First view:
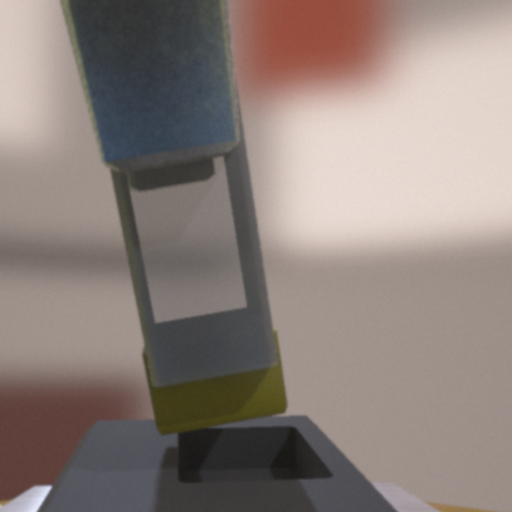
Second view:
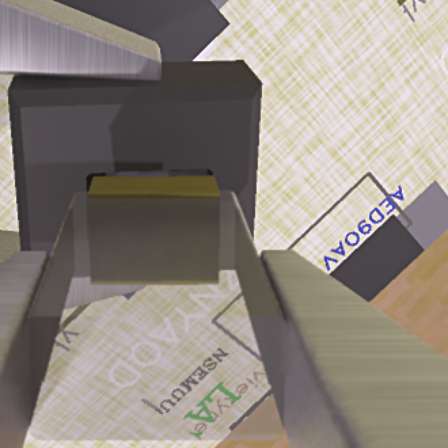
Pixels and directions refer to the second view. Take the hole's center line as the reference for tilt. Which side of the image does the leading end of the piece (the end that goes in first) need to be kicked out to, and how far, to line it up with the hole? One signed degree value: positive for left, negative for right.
3°
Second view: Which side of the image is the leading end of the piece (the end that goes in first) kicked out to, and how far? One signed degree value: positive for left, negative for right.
-3°
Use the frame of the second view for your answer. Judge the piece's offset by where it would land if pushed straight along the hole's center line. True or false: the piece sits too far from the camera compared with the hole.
False
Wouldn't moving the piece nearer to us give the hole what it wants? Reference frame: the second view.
No
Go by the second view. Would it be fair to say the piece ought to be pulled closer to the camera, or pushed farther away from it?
pushed
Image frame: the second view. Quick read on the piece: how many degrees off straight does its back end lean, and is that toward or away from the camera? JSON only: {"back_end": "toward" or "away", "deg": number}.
{"back_end": "toward", "deg": 10}
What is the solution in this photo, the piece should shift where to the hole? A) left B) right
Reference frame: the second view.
A
